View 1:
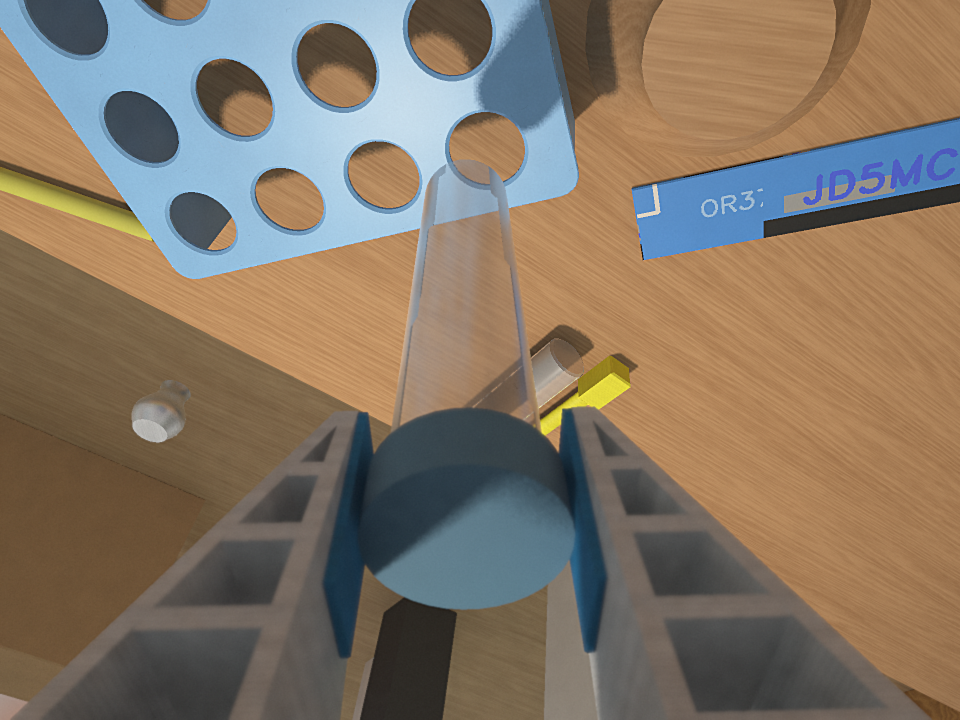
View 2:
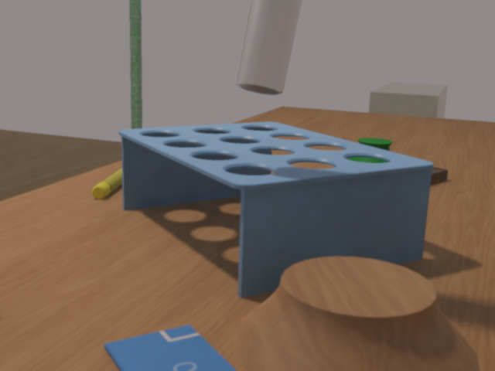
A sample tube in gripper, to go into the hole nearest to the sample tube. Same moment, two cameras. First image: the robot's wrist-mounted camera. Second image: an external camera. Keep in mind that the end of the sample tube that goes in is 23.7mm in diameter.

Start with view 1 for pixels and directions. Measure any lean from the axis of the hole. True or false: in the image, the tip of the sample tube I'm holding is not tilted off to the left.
False
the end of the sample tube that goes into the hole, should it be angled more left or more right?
right
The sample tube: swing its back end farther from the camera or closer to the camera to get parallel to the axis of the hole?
farther
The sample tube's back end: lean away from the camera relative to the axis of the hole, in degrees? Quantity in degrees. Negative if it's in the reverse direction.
-9
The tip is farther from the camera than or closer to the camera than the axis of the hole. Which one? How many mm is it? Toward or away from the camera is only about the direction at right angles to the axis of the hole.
closer, 2.8 mm
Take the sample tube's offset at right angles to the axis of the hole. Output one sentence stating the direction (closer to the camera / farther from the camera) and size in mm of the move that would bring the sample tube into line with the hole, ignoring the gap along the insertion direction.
Move it 2.8 mm farther from the camera.
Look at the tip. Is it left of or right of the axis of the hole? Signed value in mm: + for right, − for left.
-2.8
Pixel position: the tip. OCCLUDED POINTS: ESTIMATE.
[465, 199]
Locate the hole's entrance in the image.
[486, 151]
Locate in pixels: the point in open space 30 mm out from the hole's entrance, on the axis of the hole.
[476, 194]
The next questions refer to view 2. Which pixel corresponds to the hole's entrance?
[250, 169]
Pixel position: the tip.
[259, 89]
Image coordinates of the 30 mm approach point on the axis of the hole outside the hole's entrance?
[252, 109]
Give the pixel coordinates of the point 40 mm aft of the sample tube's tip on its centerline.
[275, 6]
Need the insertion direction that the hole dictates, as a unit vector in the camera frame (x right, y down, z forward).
[-0.03, 0.97, 0.24]
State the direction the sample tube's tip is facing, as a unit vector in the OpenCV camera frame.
[-0.19, 0.93, 0.32]
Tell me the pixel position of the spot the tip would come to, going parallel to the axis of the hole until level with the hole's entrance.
[256, 168]
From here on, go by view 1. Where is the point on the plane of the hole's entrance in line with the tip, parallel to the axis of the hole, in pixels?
[480, 141]
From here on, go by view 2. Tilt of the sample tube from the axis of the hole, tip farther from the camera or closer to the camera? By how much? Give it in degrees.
farther, 5 degrees
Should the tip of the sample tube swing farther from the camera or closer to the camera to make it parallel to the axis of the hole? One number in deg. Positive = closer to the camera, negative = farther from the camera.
+5
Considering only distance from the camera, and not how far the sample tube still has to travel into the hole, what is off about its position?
It is too far from the camera
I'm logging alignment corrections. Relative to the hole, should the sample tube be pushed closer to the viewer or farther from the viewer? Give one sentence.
It should be pushed closer to the viewer.
